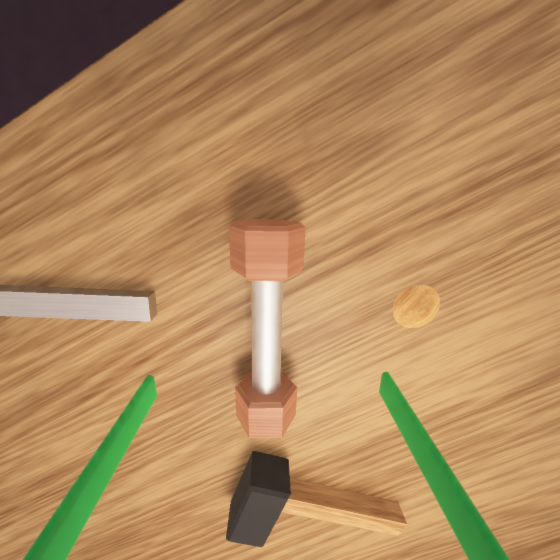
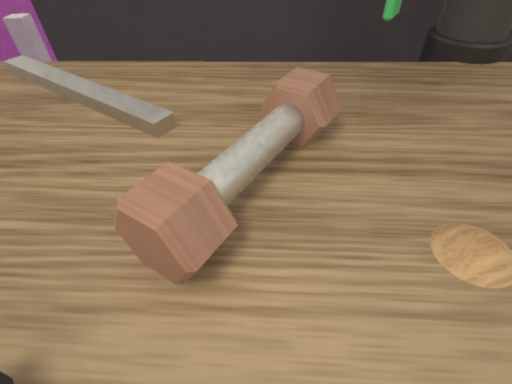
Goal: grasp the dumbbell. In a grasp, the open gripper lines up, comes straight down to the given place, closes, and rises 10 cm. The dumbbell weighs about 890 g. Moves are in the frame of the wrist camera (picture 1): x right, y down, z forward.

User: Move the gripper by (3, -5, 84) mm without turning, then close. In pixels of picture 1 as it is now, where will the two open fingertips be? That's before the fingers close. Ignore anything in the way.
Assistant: (208, 336) and (343, 335)

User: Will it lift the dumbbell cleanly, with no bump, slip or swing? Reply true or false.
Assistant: true
